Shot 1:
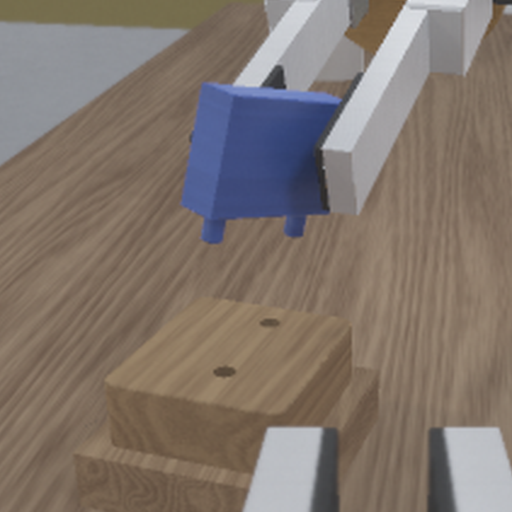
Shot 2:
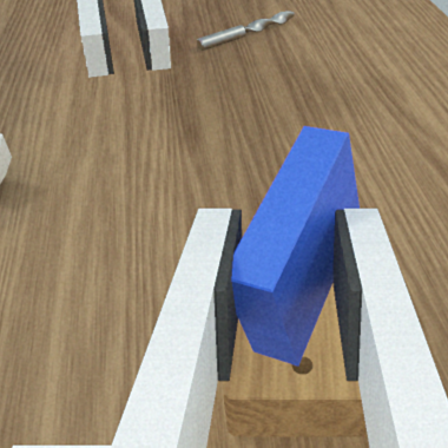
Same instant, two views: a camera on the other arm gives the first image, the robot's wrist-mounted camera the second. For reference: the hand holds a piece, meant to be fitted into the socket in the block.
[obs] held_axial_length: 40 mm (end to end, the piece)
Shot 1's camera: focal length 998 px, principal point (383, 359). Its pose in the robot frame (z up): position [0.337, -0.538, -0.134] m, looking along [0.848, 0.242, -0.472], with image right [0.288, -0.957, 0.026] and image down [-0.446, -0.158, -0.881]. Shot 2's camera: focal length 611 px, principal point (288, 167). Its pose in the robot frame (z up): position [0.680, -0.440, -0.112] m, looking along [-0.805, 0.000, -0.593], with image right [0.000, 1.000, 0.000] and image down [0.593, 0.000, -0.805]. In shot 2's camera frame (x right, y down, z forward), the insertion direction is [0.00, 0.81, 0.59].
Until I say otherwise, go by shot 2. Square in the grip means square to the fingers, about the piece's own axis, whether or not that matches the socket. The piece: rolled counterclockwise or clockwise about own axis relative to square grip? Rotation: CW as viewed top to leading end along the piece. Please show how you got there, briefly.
Across its leading end, its midline runs from (305, 294) to (325, 299)
Square in the fingers, that would run from (305, 297) to (326, 295)
So it's rolled about 23° clockwise
=> clockwise
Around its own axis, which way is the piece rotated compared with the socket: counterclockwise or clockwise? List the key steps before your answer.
Across its leading end, its midline runs from (305, 294) to (325, 299)
Matched to the socket, that would run from (305, 297) to (326, 295)
So it's rolled about 24° clockwise
=> clockwise
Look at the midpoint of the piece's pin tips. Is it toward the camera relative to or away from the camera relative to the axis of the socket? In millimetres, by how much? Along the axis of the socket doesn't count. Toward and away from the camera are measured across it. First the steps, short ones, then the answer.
Shot 2: leading end at (315, 296), socket at (301, 322)
Shot 1: leading end at (253, 238), socket at (248, 346)
Let g be the gap along the axis, d the offset away from shot 2's camera, and s the offset to the right in shot 2
s ≈ 3.8 mm
In shot 2 it looks 6.6 mm out along the axis: 0.63 g + 0.77 d - 0.01 s = 6.6
In shot 1 it looks 29.4 mm out along the axis: 0.89 g - 0.41 d + 0.21 s = 29.4
Solving: g = 26.2 mm, d = -12.8 mm
=> toward, 12.8 mm
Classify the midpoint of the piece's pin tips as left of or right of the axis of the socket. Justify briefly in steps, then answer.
Leading end at (315, 296), socket at (301, 322)
Gap along the axis ≈ 26.2 mm
Pushed straight in, it lands at (313, 358)
Its miss has a component of 12.7 px right
Scale that way ≈ 3.39 px/mm
Offset = 12.7 / 3.39 = 3.7 mm
=> right
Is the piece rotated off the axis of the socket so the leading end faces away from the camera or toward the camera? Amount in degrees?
away, 10°
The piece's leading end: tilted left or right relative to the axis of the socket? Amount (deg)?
right, 10°
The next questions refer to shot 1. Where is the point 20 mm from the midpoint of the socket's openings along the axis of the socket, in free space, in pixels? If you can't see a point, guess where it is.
(245, 279)
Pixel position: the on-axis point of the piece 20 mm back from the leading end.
(268, 167)
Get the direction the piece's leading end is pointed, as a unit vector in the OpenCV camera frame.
[-0.24, 0.90, 0.36]
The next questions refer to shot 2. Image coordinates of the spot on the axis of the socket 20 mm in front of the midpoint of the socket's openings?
(302, 276)
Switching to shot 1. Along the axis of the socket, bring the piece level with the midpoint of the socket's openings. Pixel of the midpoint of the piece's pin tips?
(256, 324)
